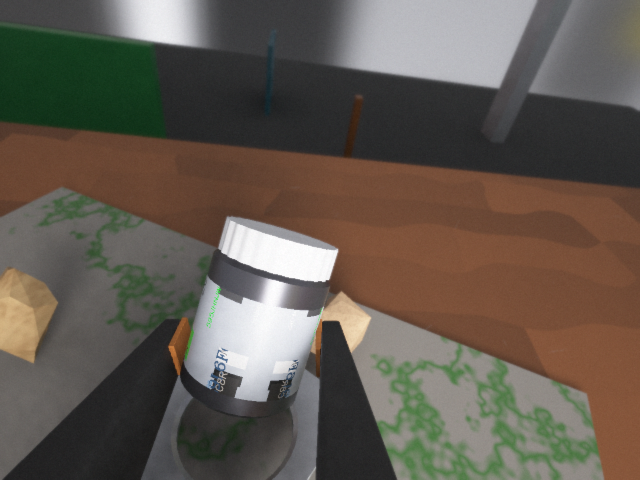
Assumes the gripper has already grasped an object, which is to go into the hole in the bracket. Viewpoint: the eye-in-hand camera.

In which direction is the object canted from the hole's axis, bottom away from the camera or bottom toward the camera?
toward
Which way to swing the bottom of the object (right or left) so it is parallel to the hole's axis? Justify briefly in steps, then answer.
Bottom at (238, 384)
50 mm back along its center line: (272, 269)
If it were straight, that would be at (238, 304)
The difference has a component of 37.7 px right
At about 2.81 px/mm, that's 37.7 / 2.81 = 13.4 mm
Its rear end leans asin(13.4 / 50) = 16° that way, so its bottom points left
Answer: right
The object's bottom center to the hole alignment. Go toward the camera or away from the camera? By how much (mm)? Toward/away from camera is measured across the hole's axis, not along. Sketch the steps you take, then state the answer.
Bottom at (238, 384), hole at (236, 424)
Gap along the axis ≈ 23.7 mm
Pushed straight in, it lands at (238, 412)
Its miss has a component of 12.1 px away from the camera
Scale that way ≈ 2.27 px/mm
Offset = 12.1 / 2.27 = 5.3 mm
Answer: toward, 5.3 mm
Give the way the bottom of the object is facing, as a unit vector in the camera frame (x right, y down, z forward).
[-0.29, 0.95, 0.08]
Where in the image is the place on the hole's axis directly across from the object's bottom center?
(236, 397)
